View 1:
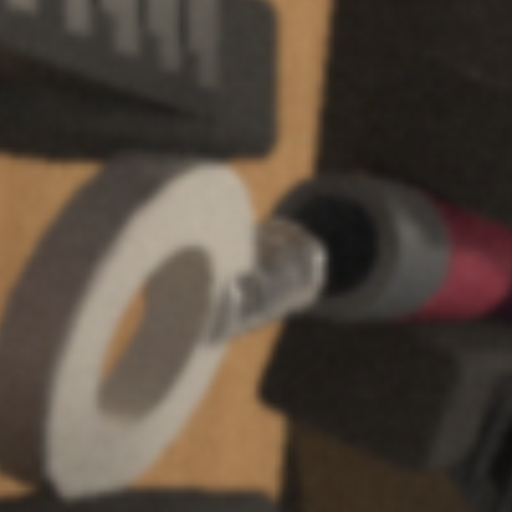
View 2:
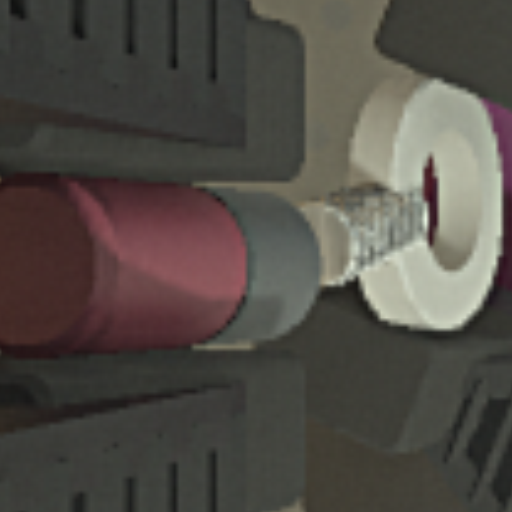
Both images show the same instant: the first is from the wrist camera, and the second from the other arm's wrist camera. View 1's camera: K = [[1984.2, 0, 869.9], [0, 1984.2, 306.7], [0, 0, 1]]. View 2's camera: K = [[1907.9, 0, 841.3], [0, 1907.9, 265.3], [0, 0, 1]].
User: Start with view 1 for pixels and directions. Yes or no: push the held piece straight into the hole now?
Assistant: No. Tilt the held piece's tail end 11.8 degrees up in the image, pivoting on its tip. Shift the held piece 1.5 mm up in the image. Then slide it straight in.
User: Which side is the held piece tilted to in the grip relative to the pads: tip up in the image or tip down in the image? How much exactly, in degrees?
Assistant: 11.8 degrees up
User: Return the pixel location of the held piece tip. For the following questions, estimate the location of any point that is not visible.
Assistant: (280, 266)
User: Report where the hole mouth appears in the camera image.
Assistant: (330, 245)
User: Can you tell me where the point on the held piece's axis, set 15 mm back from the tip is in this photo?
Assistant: (154, 314)
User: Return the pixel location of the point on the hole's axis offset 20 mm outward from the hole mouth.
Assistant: (177, 231)
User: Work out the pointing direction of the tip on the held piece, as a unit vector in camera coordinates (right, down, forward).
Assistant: [0.17, -0.20, 0.97]
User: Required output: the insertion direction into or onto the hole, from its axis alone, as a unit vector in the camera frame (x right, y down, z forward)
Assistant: [0.15, 0.01, 0.99]
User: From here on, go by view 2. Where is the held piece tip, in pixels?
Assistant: (315, 245)
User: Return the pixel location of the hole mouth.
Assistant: (250, 265)
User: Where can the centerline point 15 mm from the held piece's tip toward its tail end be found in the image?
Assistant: (414, 207)
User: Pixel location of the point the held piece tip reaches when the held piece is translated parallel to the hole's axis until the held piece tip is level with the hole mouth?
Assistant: (261, 243)
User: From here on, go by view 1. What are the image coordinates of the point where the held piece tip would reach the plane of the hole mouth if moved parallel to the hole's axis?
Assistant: (332, 269)
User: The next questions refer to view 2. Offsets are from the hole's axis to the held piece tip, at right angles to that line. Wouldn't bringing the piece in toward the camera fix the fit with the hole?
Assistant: No
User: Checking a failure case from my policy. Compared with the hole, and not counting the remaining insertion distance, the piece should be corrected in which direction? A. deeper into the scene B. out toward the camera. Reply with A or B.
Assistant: A
